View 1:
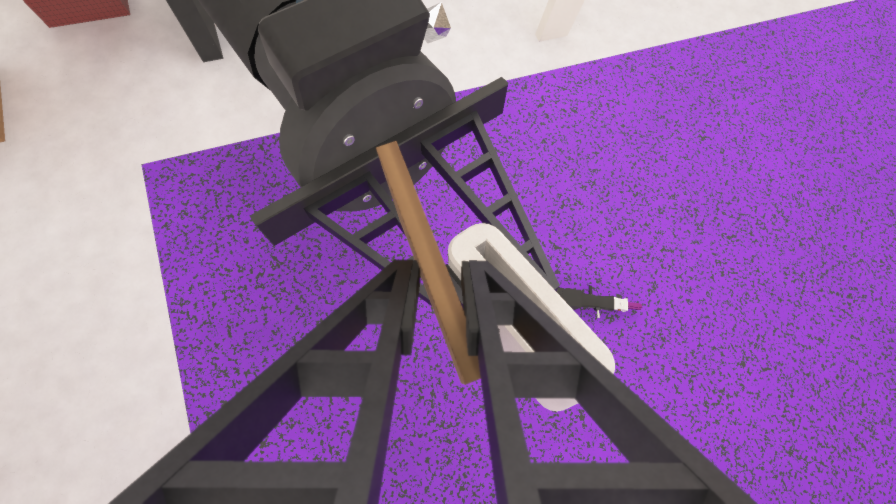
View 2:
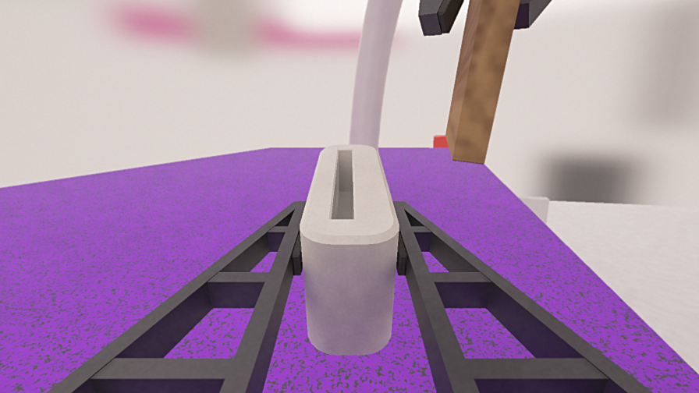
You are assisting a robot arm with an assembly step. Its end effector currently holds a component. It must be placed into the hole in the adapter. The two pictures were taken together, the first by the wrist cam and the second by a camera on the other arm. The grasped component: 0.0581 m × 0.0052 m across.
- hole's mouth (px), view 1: (530, 299)
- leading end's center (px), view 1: (435, 293)
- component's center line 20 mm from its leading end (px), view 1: (433, 279)
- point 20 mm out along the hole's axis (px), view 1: (540, 277)
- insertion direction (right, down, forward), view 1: [0.02, 0.45, 0.89]
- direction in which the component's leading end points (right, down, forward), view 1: [0.01, 0.30, 0.95]
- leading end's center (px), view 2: (458, 145)
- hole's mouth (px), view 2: (344, 174)
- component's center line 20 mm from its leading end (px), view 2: (474, 59)
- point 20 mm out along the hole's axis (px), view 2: (343, 111)
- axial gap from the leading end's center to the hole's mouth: 14.7 mm
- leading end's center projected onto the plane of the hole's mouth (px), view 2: (450, 197)
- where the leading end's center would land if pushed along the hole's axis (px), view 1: (437, 308)

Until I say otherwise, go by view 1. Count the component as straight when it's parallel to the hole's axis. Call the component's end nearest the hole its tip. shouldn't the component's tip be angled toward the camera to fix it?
yes

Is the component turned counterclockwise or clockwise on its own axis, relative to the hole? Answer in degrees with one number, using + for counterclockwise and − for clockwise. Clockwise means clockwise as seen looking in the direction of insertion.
-16

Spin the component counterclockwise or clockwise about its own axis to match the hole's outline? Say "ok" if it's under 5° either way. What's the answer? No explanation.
counterclockwise

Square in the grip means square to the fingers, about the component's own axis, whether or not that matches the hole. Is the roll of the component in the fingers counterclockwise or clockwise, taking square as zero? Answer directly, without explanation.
counterclockwise

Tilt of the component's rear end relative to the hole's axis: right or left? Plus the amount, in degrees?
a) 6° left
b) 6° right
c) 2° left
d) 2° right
d

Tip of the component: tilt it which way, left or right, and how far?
2° to the right

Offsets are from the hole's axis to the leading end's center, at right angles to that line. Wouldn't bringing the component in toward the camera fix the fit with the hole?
No

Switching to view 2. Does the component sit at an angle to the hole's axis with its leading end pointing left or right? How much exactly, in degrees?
left, 4°
